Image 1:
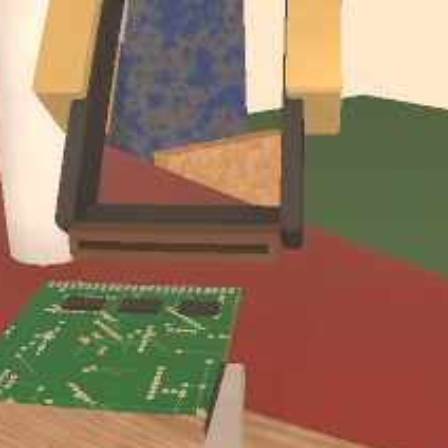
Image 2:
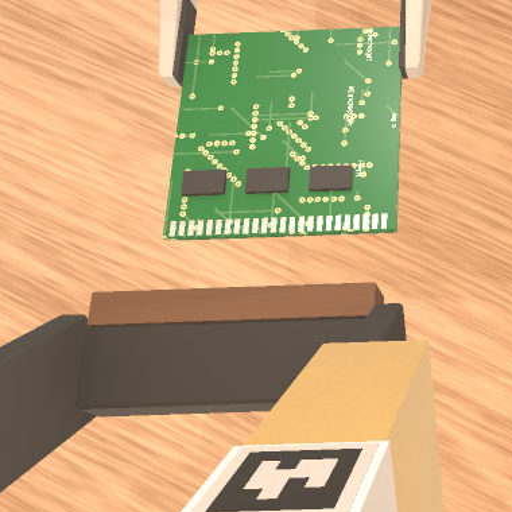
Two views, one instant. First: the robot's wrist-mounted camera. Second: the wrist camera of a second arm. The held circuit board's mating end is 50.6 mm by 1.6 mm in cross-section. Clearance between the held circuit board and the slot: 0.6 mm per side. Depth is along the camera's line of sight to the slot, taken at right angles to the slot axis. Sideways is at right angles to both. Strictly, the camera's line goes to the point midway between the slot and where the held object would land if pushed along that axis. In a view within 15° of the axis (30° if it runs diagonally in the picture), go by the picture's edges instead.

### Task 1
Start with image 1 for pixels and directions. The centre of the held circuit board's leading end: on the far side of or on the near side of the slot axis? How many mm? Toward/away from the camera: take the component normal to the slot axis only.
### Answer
far side, 7 mm
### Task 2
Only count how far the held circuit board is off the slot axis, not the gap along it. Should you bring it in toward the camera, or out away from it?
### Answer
In toward the camera
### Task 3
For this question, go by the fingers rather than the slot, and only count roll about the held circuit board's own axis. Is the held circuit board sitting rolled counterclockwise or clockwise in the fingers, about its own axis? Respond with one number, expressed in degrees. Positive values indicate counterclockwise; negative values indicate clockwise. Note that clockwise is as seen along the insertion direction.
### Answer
0
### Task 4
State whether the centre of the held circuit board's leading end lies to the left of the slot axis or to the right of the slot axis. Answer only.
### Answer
left
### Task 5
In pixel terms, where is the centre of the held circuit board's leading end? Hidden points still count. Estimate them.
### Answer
[139, 287]
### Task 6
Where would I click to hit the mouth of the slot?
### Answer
[170, 247]
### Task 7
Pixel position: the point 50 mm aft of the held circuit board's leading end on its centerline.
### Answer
[82, 397]
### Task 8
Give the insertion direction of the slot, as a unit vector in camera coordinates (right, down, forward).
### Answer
[0.00, -0.23, 0.97]
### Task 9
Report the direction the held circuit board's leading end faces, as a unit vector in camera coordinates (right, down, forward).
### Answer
[0.00, -0.23, 0.97]
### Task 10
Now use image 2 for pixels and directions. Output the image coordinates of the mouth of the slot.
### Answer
[241, 294]
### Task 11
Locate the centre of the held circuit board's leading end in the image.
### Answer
[280, 235]
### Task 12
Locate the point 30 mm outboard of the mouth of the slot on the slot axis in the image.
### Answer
[253, 165]
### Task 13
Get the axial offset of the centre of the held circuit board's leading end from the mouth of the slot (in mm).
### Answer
15 mm
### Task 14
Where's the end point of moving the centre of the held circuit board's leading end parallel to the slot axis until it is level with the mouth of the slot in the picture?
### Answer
[274, 301]
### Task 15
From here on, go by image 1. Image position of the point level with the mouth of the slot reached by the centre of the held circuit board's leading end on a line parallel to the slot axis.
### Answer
[152, 263]
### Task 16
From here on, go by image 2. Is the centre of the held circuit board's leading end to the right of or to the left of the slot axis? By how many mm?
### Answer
right, 7 mm
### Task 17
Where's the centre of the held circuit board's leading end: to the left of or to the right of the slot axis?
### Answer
right
